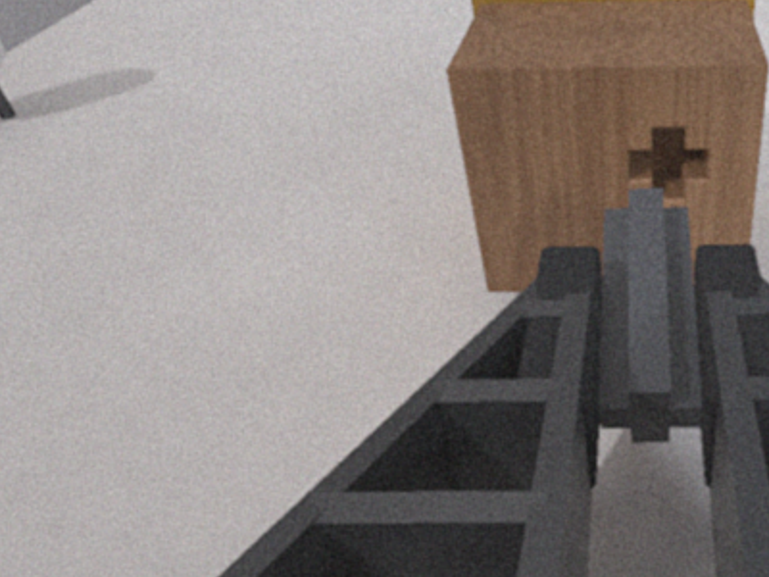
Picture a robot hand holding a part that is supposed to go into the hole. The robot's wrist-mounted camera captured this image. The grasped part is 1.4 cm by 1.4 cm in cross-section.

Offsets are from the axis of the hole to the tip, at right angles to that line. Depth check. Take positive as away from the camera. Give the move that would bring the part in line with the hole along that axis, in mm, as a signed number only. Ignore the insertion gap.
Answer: -3
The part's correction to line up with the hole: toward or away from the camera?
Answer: Toward
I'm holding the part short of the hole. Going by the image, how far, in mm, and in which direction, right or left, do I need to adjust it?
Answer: 4 mm, right
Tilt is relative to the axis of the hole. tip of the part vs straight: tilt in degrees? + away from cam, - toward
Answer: -12°
